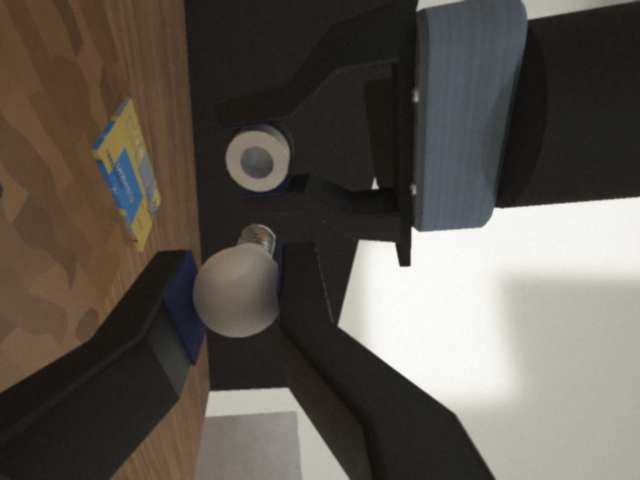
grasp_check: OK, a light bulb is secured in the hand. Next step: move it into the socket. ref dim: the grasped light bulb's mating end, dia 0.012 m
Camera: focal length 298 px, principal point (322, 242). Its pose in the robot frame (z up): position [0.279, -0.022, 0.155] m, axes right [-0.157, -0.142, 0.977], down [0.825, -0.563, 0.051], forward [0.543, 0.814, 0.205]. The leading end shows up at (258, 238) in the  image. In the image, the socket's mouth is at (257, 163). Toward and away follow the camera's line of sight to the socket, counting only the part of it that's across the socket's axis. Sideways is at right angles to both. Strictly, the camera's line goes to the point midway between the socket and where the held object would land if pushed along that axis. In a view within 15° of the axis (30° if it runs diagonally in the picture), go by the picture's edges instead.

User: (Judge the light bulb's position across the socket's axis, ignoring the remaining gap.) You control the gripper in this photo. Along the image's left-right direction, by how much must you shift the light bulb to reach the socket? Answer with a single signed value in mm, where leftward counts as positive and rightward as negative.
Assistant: +9 mm
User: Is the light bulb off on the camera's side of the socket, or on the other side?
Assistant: the other side
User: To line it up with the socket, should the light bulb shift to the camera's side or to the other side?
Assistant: the camera's side
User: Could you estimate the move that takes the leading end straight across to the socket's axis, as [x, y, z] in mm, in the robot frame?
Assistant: [-14.5, 0.6, -5.6]
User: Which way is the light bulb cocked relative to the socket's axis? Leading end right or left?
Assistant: Right
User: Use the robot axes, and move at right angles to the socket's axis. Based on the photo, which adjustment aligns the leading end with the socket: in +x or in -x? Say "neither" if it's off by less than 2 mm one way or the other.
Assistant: -x
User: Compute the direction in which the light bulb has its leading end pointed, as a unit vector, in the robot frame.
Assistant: [0.00, 0.99, 0.15]
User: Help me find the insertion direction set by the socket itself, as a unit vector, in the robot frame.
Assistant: [0.00, 0.99, 0.10]
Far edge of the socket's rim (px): (252, 177)
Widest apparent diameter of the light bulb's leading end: 34 px
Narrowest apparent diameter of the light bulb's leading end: 27 px
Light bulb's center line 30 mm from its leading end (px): (237, 300)
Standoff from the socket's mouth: 33 mm
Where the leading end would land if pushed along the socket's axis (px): (268, 197)
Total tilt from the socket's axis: 2.6°
